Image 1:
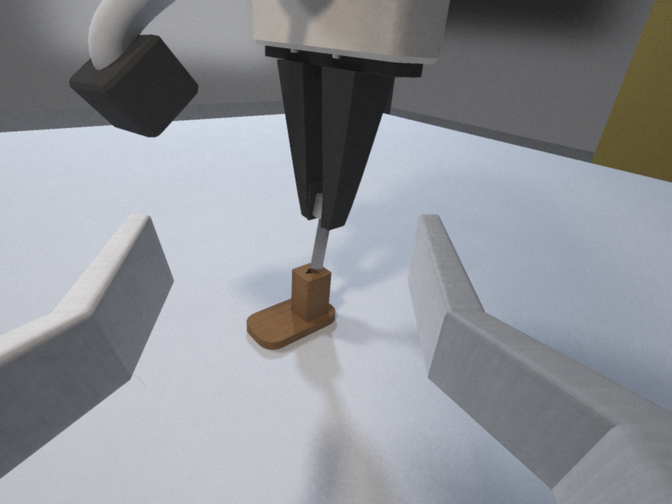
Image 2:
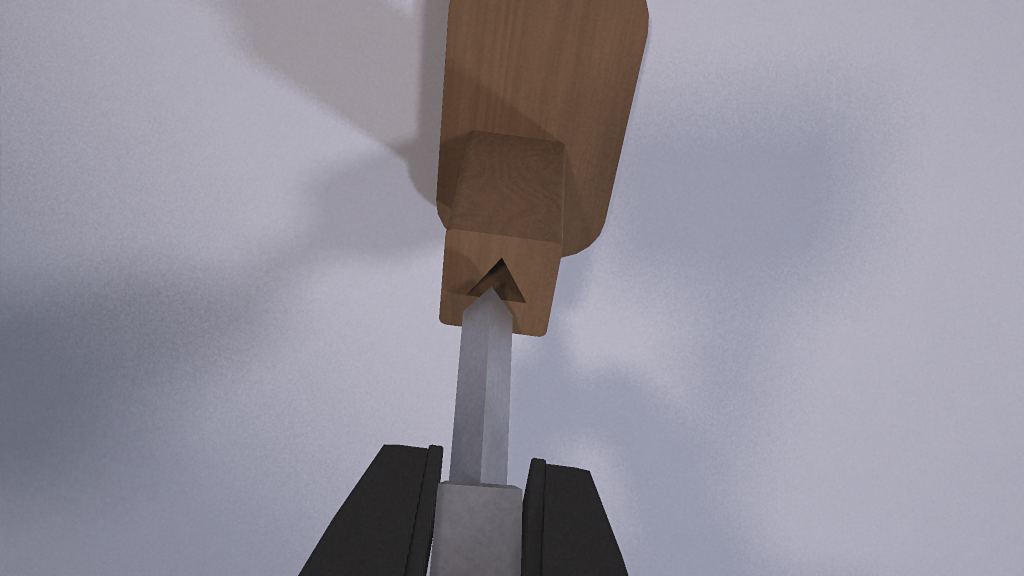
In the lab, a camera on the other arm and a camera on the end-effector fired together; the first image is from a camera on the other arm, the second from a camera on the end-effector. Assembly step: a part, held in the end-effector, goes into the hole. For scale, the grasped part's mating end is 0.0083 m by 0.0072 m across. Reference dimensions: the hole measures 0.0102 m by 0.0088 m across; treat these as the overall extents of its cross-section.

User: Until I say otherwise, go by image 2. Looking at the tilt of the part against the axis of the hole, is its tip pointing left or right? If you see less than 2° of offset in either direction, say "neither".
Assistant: Left
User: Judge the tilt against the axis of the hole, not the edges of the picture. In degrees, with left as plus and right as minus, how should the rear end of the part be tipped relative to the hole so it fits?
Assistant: +4°
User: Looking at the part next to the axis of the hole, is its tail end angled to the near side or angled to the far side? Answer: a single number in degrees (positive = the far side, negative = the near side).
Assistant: +12
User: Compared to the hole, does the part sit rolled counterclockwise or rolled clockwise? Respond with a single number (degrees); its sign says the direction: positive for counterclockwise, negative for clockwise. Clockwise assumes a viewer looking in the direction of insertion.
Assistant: 0
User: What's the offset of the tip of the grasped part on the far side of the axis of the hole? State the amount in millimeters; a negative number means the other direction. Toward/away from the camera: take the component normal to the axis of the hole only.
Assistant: +2.1
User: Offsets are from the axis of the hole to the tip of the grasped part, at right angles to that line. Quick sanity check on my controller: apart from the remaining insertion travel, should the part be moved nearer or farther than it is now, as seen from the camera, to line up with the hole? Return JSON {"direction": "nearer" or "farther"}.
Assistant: {"direction": "nearer"}
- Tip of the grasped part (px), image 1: [315, 267]
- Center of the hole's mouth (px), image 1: [311, 271]
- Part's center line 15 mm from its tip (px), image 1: [319, 246]
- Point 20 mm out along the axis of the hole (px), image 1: [313, 244]
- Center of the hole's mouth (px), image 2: [498, 285]
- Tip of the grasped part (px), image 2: [489, 304]
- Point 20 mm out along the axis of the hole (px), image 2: [486, 371]
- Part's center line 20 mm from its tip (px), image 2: [482, 411]
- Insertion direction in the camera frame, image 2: [0.07, -0.63, 0.78]
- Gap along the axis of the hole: 2.7 mm
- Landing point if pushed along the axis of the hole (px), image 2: [490, 294]
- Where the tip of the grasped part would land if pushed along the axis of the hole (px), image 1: [315, 270]
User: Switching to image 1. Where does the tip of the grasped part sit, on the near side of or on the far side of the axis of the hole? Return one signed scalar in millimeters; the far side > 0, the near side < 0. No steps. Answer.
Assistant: +0.5
